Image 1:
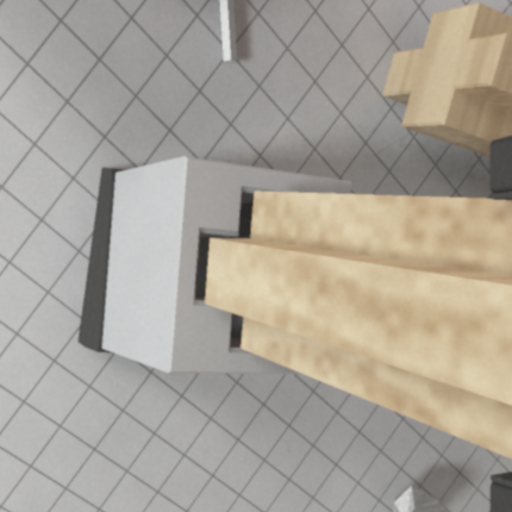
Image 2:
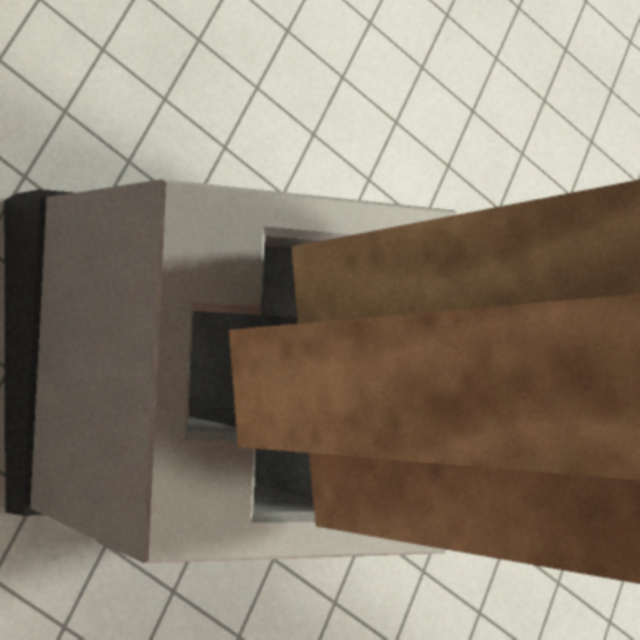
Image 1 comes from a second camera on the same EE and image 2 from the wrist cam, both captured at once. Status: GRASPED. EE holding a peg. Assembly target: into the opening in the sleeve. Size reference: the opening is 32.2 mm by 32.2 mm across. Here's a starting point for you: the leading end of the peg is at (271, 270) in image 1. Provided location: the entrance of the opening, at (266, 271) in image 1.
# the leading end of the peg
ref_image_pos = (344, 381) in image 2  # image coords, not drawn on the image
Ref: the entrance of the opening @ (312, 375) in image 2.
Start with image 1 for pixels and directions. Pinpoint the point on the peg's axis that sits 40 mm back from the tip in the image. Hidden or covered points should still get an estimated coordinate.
(468, 311)
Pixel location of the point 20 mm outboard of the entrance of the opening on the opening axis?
(343, 276)
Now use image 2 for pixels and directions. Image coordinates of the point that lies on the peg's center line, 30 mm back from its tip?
(579, 379)
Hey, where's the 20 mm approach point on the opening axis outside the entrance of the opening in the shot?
(446, 393)
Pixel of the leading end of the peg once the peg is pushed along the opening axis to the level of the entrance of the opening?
(323, 378)
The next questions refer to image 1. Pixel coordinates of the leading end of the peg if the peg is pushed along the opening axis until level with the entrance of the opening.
(259, 269)
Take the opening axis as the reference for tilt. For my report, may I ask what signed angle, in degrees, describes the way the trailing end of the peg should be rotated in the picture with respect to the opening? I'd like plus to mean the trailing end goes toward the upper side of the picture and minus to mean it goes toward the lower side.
+5.8°
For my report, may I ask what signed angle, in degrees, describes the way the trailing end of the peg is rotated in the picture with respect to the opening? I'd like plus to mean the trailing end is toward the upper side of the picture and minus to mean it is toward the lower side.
-5.8°
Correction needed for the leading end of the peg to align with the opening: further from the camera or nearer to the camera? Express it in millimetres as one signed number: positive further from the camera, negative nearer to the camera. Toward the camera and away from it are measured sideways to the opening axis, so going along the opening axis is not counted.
1.6
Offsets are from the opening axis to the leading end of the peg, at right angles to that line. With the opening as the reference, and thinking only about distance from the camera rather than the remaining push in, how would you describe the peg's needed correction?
Further from the camera
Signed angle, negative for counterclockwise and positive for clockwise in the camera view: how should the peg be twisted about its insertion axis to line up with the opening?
4.1°
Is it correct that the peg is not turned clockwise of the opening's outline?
Yes
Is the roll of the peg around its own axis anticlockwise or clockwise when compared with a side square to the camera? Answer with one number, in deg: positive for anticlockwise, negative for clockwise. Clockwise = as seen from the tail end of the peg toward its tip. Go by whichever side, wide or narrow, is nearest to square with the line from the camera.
9.7
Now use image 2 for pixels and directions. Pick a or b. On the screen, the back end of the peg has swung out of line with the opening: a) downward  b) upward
b
